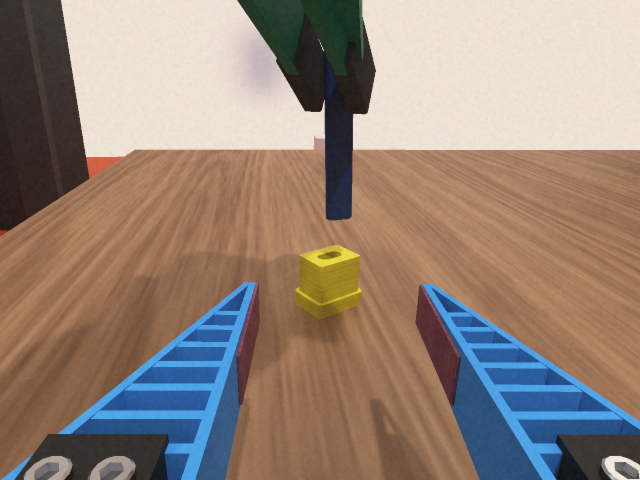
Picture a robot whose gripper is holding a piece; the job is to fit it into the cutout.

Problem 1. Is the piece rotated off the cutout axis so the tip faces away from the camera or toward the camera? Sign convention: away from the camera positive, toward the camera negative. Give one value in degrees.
6.1

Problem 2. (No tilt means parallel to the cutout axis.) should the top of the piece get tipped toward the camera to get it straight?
no

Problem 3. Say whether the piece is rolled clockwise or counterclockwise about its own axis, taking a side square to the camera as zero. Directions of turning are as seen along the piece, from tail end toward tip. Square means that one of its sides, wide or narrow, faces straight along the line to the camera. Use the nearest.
counterclockwise

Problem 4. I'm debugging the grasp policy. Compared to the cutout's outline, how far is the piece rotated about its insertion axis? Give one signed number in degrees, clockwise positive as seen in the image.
27.2°

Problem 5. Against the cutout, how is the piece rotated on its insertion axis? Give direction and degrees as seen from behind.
Clockwise 27.2°

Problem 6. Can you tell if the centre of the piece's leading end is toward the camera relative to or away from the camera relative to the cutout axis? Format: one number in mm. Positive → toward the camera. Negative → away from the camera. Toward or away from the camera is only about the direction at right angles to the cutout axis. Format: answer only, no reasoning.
5.7

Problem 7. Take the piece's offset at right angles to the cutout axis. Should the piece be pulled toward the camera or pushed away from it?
pushed

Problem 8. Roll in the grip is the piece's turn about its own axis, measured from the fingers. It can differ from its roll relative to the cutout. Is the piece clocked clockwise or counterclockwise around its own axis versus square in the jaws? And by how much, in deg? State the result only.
counterclockwise, 29.6°

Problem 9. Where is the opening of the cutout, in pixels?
x=329, y=255

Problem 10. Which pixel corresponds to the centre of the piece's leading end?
x=338, y=217

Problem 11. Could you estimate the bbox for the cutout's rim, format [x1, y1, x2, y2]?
[317, 251, 341, 259]

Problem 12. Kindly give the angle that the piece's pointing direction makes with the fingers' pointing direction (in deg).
50.4°

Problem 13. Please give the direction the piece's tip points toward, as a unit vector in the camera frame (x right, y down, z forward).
[0.02, 0.90, 0.45]

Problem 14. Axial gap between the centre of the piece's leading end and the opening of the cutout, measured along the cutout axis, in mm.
22.6 mm

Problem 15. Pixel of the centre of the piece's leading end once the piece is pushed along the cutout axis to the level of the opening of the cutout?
x=337, y=259

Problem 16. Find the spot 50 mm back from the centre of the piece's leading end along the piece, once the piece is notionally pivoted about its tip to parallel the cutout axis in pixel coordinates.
x=342, y=113
